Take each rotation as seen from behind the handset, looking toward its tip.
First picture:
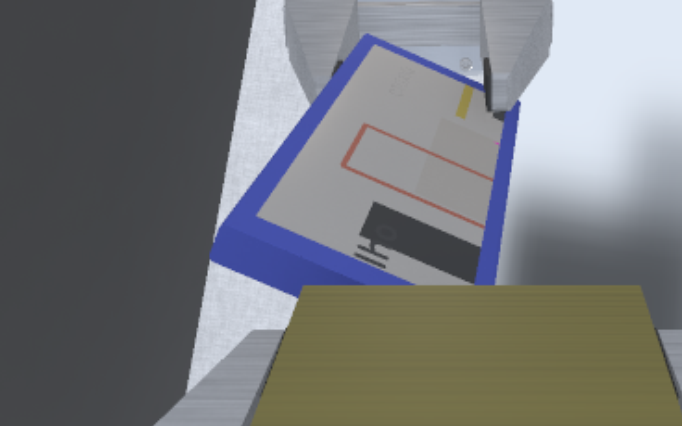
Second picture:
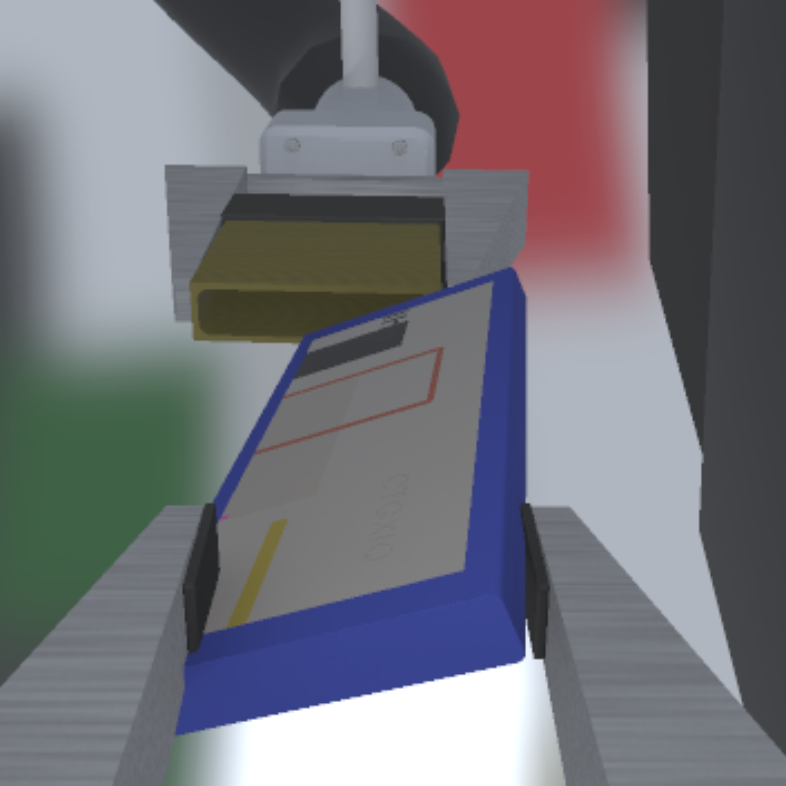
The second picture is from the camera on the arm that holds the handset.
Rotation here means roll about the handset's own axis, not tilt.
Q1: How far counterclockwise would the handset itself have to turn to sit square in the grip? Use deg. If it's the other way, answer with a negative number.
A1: -23
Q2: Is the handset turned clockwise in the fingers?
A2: No
